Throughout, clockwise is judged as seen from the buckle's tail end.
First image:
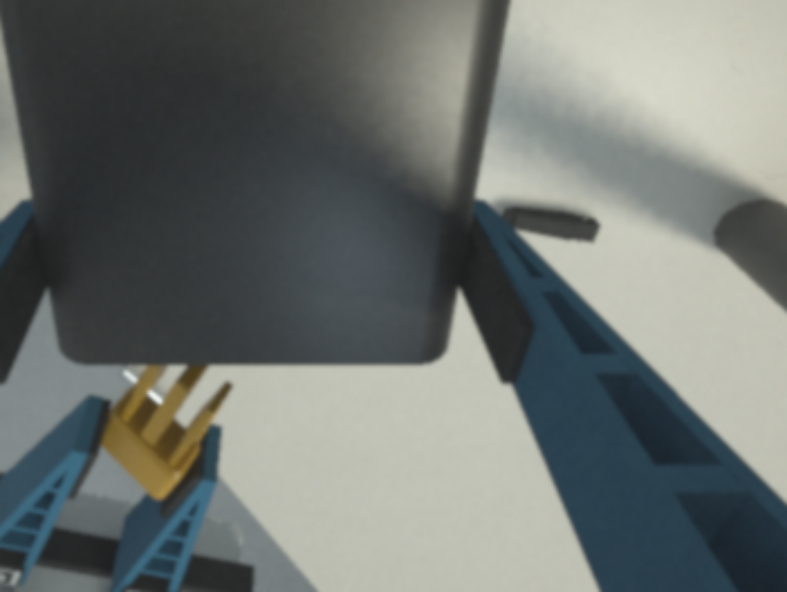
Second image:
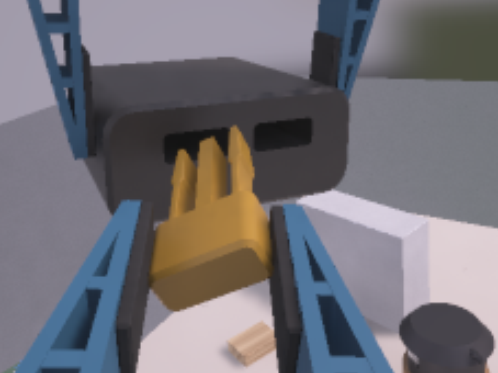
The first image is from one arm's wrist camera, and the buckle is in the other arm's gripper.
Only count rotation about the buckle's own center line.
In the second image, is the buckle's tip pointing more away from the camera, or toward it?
Away
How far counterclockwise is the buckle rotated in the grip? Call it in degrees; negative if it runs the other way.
29
